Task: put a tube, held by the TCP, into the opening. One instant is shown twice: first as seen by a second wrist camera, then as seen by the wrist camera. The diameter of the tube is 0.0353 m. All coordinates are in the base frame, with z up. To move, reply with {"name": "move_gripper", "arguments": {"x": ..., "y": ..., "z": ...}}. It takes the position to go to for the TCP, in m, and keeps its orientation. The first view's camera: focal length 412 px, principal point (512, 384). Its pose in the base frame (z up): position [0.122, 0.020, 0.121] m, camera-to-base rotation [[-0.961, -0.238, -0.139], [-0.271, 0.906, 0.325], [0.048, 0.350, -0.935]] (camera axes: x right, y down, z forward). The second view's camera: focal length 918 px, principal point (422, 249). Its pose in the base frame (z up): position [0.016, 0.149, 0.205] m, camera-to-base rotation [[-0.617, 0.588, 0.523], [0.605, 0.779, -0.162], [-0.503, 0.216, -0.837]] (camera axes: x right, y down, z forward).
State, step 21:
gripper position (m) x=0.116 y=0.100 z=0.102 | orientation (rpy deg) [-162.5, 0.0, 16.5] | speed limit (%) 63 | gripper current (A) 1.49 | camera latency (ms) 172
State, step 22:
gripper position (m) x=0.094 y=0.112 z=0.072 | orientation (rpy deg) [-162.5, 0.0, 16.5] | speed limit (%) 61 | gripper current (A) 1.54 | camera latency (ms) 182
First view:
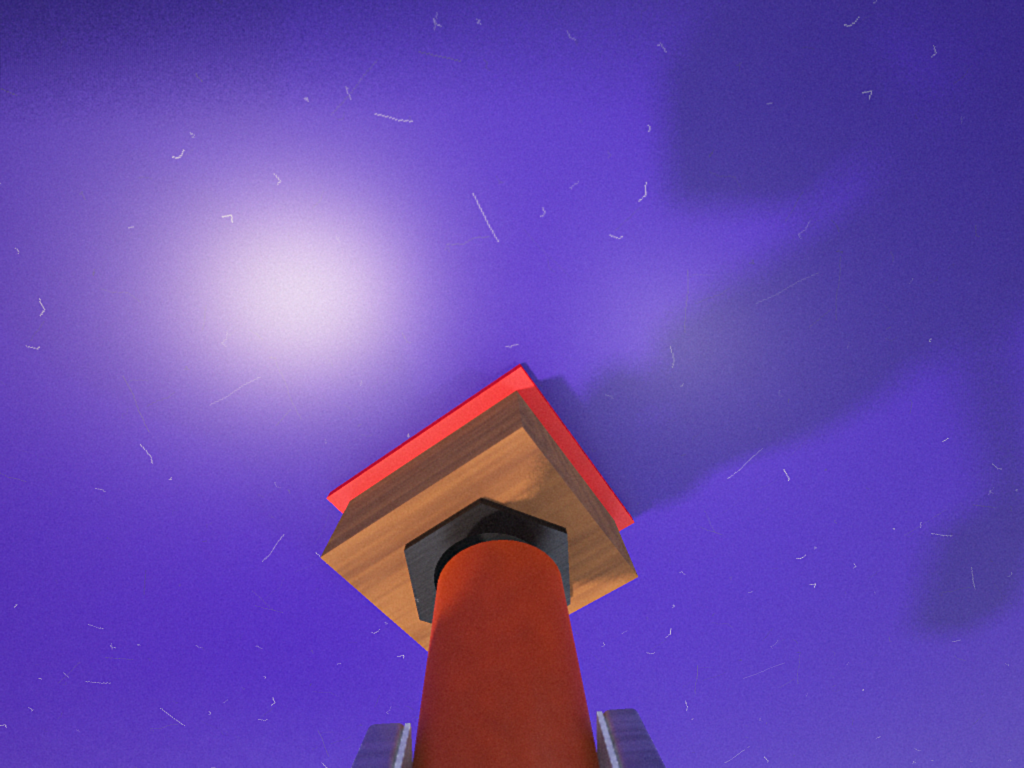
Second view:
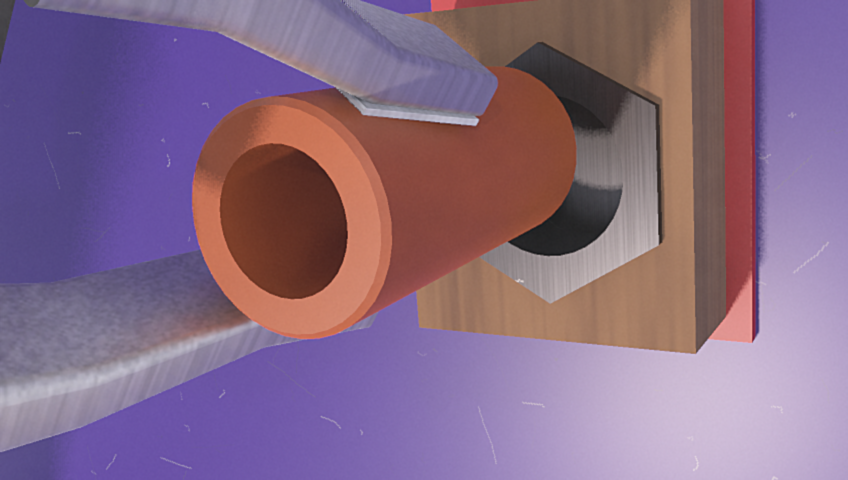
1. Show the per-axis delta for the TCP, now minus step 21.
x=-0.022 y=0.012 z=-0.030
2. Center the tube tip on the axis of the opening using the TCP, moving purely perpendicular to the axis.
{"name": "move_gripper", "arguments": {"x": 0.094, "y": 0.121, "z": 0.072}}
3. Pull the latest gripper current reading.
1.54 A
